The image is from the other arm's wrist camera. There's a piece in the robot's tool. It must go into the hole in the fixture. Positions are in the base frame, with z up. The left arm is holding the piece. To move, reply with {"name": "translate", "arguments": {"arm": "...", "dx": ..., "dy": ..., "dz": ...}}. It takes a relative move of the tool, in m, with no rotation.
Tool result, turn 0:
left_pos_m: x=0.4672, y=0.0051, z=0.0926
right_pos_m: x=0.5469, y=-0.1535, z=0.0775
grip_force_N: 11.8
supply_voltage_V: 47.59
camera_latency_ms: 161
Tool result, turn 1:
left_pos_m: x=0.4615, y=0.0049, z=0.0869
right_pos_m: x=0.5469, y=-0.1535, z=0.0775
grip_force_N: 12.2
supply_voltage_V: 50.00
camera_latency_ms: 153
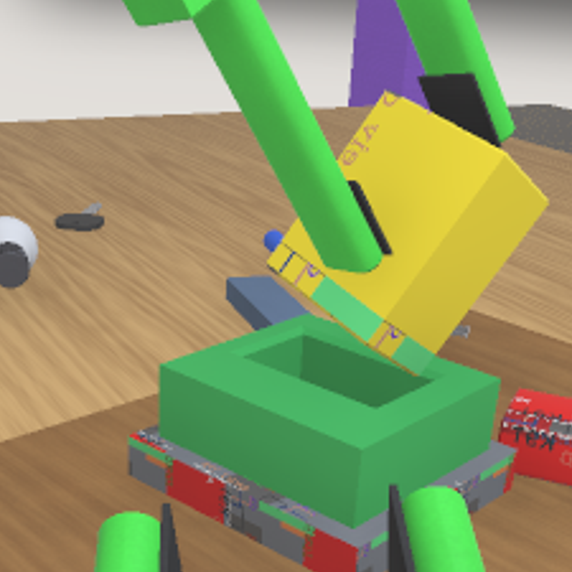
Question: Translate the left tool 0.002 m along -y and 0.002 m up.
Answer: {"name": "translate", "arguments": {"arm": "left", "dx": 0.0000, "dy": -0.0020, "dz": 0.0020}}
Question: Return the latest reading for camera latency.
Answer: 153 ms
